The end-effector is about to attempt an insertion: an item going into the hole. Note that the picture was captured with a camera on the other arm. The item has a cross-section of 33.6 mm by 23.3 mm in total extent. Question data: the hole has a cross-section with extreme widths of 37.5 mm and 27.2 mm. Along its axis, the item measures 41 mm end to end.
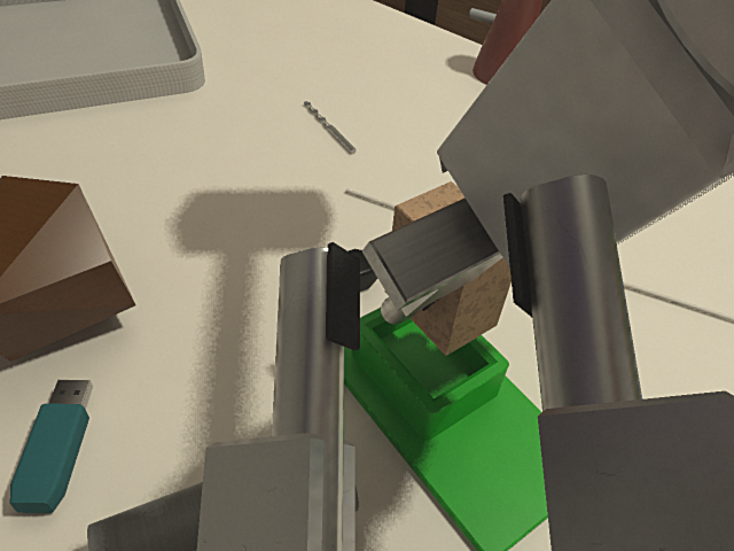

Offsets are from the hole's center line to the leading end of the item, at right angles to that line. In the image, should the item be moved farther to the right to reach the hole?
No

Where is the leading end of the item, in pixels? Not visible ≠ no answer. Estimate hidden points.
[439, 309]

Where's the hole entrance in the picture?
[430, 342]

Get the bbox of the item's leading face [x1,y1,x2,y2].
[386, 268, 495, 355]

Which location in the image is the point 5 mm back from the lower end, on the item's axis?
[441, 299]

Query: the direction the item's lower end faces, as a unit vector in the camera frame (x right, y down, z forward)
[-0.06, 0.68, 0.73]

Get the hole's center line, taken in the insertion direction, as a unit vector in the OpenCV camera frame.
[-0.06, 0.68, 0.73]

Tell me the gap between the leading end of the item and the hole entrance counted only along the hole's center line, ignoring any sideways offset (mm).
20.5 mm

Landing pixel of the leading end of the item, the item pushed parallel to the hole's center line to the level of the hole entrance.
[431, 344]
